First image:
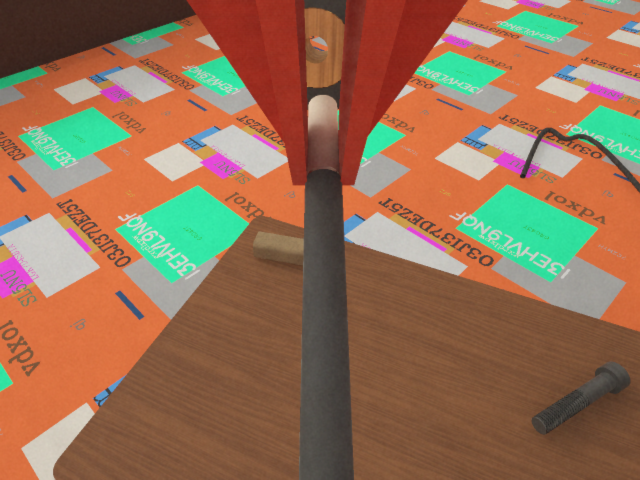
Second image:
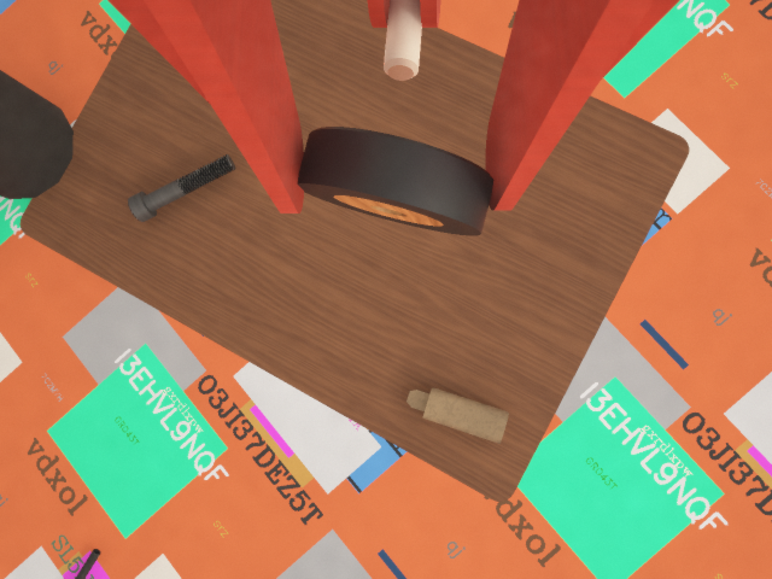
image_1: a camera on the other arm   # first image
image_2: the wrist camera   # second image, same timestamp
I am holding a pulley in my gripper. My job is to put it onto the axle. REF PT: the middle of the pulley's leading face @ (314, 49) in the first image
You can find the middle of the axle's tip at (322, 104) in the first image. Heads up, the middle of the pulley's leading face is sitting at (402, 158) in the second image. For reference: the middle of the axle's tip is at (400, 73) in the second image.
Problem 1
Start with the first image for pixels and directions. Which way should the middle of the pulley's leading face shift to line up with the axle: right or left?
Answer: Right

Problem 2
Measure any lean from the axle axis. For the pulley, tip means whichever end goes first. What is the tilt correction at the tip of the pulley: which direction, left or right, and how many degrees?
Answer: Right, 11°

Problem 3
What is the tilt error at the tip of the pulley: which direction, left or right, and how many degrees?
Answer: Left, 11°

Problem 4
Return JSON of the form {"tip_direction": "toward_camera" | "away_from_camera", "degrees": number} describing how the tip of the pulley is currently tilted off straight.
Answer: {"tip_direction": "toward_camera", "degrees": 14}

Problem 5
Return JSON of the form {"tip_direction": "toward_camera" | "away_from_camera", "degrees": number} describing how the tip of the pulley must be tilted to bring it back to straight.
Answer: {"tip_direction": "away_from_camera", "degrees": 14}

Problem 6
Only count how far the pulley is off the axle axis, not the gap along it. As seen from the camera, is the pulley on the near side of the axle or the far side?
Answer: near
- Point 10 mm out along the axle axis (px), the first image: (322, 84)
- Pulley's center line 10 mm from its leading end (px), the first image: (320, 40)
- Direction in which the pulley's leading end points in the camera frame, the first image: [-0.20, 0.61, -0.77]
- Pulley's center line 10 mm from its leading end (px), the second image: (391, 198)
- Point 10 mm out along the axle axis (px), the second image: (397, 107)
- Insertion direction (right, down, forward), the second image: [0.09, -0.96, 0.25]
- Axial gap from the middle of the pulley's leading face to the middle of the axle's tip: 25.7 mm
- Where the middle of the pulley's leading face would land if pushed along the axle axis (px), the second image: (409, 66)
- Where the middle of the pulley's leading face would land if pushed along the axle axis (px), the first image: (314, 97)

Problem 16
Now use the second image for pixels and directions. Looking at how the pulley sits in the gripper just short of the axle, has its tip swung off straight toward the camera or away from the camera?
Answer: Its tip has swung 16° toward the camera.

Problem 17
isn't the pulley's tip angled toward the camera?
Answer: yes
